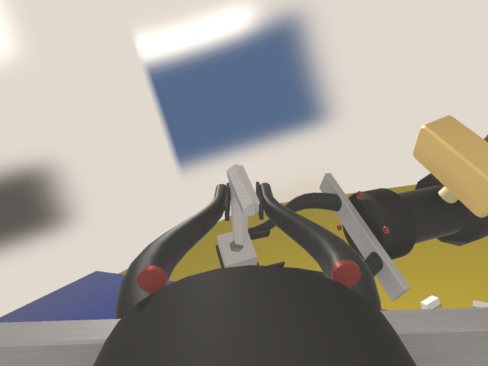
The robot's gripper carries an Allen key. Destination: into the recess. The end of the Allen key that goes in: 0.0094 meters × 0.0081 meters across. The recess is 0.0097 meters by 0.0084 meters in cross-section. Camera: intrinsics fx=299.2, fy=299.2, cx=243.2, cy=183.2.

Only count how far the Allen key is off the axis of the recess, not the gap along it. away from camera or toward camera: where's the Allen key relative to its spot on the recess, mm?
toward camera, 2.3 mm

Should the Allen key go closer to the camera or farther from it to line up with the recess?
Farther

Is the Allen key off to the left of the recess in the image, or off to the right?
It's off to the right.
